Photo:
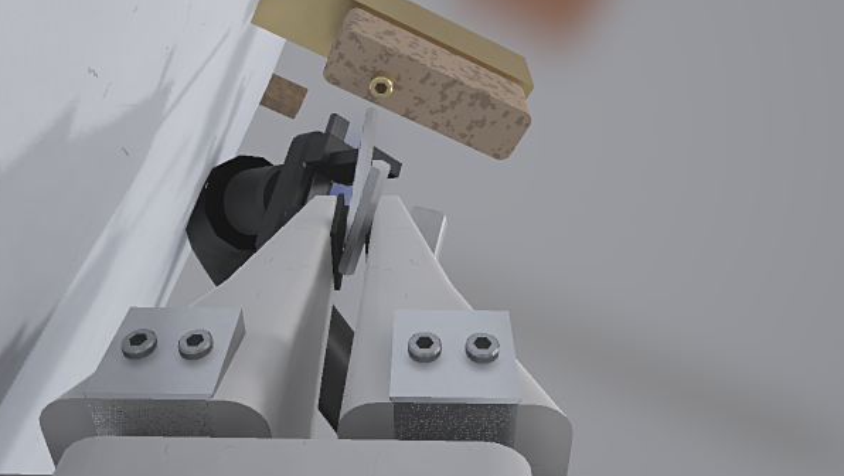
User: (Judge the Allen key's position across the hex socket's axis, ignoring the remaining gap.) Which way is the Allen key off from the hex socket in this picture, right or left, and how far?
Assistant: Left, 1.7 mm
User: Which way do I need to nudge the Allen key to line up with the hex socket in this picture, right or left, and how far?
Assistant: Right, 1.7 mm
